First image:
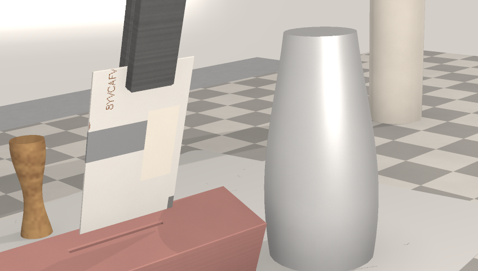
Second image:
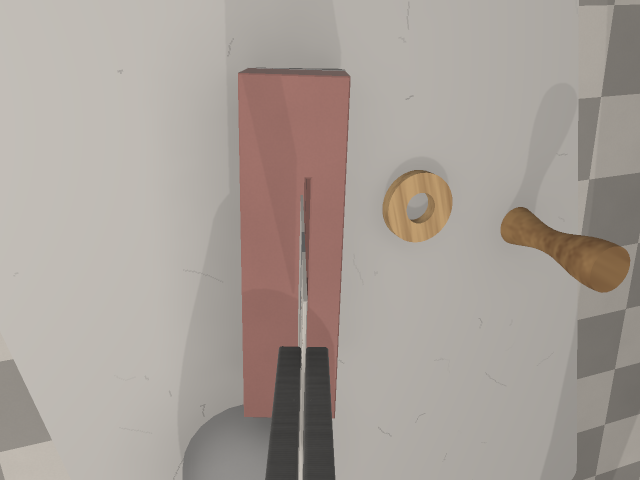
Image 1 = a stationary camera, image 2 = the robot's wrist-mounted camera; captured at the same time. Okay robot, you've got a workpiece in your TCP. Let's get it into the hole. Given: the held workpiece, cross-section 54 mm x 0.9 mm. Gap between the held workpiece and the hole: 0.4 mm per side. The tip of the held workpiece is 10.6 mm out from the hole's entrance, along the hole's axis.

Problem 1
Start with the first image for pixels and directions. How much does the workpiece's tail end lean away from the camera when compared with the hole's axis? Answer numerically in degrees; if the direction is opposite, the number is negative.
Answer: +1
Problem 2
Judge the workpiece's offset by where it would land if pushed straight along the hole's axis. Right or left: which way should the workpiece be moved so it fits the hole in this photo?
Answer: left
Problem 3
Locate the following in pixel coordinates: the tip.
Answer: (127, 220)
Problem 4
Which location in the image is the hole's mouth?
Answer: (118, 235)
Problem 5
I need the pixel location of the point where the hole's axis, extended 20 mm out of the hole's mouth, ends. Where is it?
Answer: (122, 203)
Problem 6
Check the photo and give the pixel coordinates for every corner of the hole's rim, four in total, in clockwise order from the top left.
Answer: (69, 249), (160, 221), (162, 223), (71, 251)
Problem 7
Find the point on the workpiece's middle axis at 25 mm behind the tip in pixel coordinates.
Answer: (132, 177)
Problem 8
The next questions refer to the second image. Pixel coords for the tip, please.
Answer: (300, 264)
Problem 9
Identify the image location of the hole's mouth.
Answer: (306, 247)
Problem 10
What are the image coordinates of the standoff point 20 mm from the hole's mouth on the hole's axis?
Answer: (306, 267)
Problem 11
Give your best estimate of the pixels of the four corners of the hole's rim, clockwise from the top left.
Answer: (306, 180), (310, 180), (307, 309), (303, 309)
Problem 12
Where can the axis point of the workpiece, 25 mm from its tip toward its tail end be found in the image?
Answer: (300, 293)
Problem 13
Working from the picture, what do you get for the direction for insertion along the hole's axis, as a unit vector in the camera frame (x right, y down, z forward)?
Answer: [-0.01, -0.34, 0.94]
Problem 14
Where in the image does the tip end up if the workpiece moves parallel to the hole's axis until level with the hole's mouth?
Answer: (300, 254)
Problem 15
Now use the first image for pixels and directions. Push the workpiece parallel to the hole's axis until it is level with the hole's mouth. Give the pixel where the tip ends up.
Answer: (125, 236)
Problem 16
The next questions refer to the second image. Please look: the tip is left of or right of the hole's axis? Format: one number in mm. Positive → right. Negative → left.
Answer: -2.3
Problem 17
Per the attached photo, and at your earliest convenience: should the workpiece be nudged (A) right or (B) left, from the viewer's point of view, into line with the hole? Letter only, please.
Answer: A
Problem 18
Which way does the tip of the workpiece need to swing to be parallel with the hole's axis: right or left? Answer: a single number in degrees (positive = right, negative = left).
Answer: +1
